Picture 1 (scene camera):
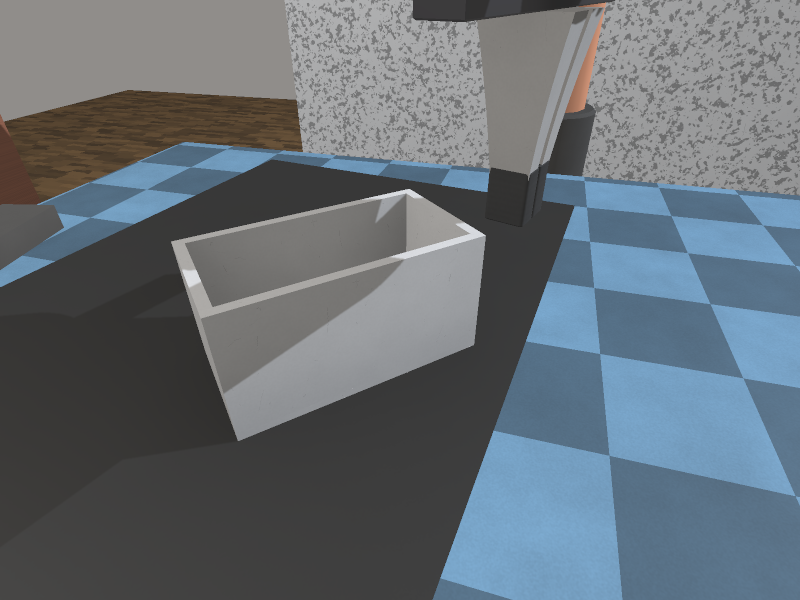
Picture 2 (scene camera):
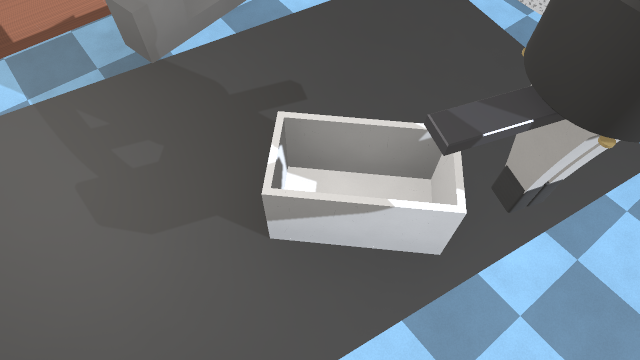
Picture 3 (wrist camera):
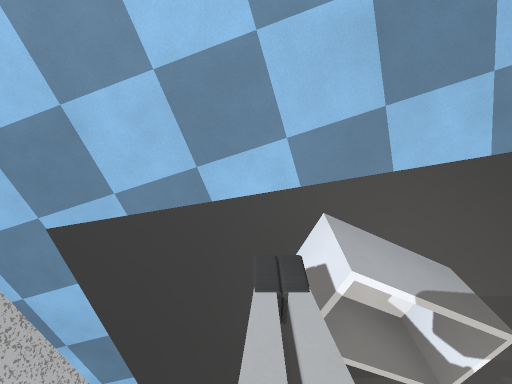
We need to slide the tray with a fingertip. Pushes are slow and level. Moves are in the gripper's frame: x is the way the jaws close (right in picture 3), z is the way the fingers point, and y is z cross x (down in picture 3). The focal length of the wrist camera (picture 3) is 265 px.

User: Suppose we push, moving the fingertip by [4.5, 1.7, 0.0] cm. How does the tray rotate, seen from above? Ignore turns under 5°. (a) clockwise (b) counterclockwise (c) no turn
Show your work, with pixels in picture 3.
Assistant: The push goes from [277, 269] to [371, 296].
In picture 3, it goes mostly right.
The center of mass is at [379, 296]. Projected to the push's height, it's at [400, 335].
The push's line passes above the center of mass.
Pushing right, above the center of mass, turns it clockwise.
Answer: a
